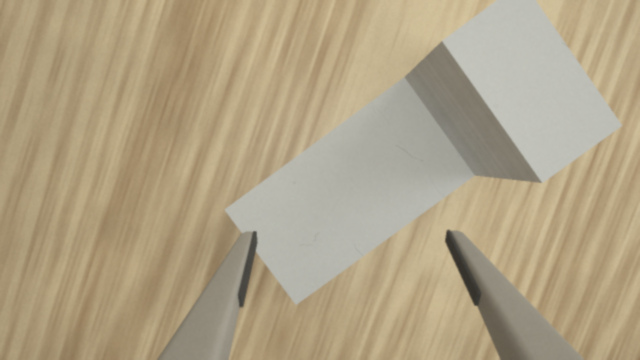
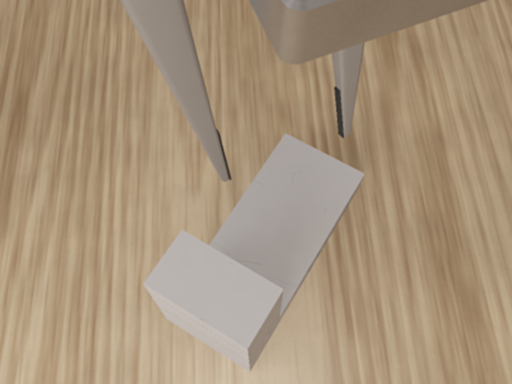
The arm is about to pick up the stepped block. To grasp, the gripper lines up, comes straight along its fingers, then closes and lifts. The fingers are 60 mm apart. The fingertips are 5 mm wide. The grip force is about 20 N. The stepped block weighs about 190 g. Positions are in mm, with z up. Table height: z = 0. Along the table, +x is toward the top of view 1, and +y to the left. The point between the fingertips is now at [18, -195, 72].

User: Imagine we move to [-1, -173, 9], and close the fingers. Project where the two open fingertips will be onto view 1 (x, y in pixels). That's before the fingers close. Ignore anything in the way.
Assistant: [232, 250] and [357, 249]

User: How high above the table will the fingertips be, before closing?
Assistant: 9 mm

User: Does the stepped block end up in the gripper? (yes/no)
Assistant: no

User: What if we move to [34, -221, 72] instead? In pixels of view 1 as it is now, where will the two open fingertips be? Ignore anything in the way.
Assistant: [339, 184] and [528, 183]

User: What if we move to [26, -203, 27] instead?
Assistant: [292, 197] and [431, 196]

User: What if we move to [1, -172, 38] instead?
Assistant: [213, 261] and [361, 260]

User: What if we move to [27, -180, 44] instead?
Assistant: [230, 199] and [384, 198]

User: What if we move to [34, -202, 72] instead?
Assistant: [277, 185] and [467, 184]

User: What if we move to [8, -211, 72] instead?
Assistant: [307, 268] and [494, 267]

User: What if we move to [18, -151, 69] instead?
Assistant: [125, 234] and [309, 233]
